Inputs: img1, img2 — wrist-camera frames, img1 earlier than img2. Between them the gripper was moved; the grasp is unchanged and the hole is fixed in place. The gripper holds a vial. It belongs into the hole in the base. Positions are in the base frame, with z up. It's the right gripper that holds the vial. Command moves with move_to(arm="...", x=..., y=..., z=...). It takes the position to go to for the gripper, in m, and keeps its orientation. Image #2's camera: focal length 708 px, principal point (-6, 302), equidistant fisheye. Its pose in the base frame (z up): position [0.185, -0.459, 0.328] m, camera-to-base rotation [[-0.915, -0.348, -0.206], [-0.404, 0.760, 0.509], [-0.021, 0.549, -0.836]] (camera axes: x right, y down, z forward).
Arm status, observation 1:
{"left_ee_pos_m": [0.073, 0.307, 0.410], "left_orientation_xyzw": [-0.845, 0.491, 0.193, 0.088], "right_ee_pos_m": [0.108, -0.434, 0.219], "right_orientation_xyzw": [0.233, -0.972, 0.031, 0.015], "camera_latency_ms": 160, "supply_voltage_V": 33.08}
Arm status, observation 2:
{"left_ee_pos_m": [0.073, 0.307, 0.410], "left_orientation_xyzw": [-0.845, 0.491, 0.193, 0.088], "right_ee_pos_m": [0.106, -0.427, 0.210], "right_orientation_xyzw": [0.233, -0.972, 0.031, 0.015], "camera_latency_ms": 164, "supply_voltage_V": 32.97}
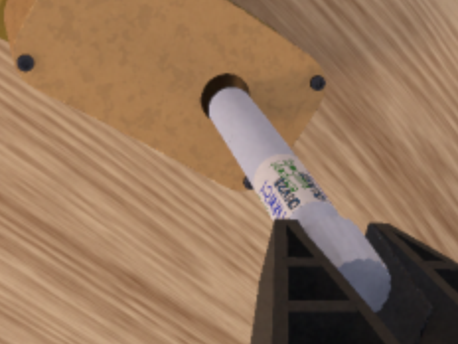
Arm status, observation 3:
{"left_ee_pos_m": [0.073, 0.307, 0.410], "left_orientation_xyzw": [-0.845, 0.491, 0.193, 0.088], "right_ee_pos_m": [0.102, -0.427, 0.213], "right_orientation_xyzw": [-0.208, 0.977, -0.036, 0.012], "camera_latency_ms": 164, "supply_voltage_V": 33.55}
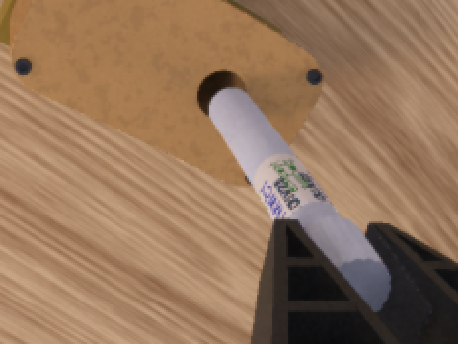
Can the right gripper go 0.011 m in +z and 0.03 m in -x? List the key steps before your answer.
Now at [0.102, -0.427, 0.213]
Move by [-0.030, 0.000, 0.011]
x: 0.102 - 0.030 = 0.072
y: -0.427 + 0.000 = -0.427
z: 0.213 + 0.011 = 0.224
Final answer: move_to(arm="right", x=0.072, y=-0.427, z=0.224)

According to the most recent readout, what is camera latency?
164 ms
